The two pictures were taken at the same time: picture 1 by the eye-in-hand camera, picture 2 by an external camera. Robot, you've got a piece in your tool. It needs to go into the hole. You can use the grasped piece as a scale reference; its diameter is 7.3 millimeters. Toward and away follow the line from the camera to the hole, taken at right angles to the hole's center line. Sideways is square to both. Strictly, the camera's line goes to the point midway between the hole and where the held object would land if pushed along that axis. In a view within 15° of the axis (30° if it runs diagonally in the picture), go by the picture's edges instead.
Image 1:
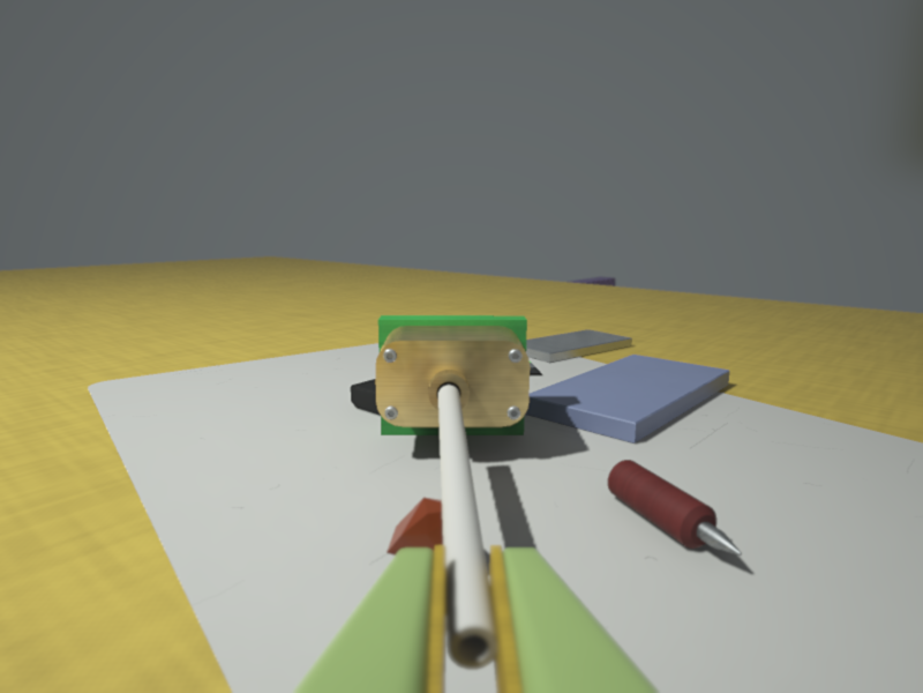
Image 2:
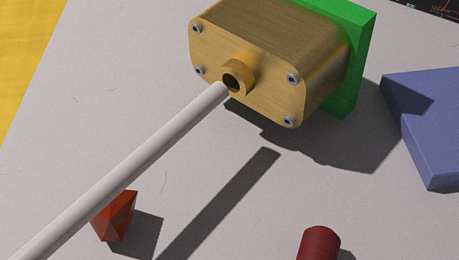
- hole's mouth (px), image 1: (448, 393)
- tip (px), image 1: (448, 395)
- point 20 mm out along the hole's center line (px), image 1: (448, 411)
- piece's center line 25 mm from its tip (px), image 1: (451, 418)
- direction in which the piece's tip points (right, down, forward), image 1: [-0.05, -0.20, 0.98]
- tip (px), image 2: (221, 89)
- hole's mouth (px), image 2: (230, 83)
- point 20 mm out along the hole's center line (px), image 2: (195, 112)
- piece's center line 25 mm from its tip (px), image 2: (176, 128)
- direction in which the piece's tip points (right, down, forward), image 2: [0.61, -0.59, 0.53]
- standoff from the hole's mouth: 5 mm
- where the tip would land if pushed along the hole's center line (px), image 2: (230, 81)
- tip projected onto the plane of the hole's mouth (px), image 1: (448, 390)
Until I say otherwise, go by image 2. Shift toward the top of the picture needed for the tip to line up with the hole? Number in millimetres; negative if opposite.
-1
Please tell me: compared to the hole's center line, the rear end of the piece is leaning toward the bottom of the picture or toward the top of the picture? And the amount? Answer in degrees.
1 degree down
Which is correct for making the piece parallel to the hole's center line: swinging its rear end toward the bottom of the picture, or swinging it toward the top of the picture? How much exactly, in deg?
1 degree up
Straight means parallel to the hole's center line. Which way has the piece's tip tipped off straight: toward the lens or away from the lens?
Away from the lens, by 2°.
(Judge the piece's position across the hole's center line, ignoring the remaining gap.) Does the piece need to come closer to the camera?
No.
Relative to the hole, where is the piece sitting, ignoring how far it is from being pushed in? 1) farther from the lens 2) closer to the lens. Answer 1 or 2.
2
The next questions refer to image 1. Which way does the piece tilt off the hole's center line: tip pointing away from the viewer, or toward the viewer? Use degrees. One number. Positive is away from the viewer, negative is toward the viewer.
1
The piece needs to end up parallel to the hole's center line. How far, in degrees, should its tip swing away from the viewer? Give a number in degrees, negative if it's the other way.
-1
